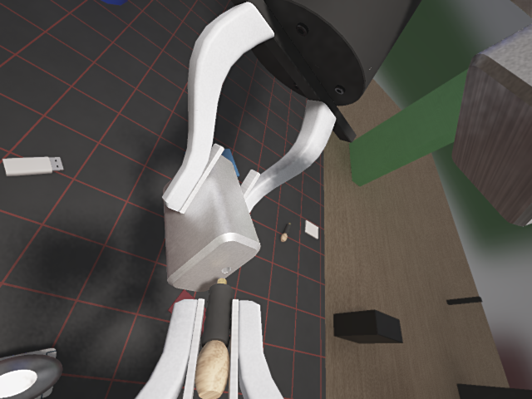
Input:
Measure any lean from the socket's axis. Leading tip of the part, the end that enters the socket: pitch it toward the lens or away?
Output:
Toward the lens
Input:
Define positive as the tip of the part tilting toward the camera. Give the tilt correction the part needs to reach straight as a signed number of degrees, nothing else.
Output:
13
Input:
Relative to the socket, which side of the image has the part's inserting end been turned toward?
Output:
Right
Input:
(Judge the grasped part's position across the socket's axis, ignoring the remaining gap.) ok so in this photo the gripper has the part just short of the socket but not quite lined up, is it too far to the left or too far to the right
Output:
too far to the left
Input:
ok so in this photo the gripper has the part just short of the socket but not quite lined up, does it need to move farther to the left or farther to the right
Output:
farther to the right
